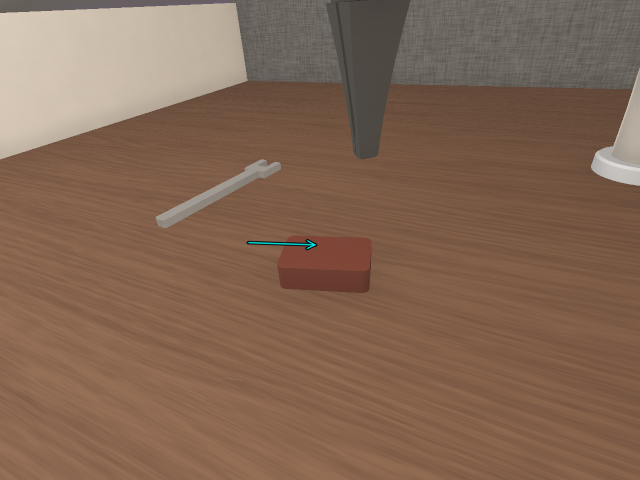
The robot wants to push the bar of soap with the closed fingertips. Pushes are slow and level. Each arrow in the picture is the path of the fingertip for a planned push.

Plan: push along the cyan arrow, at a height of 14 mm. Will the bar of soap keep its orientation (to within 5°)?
No.

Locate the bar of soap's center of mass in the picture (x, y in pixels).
(326, 262)
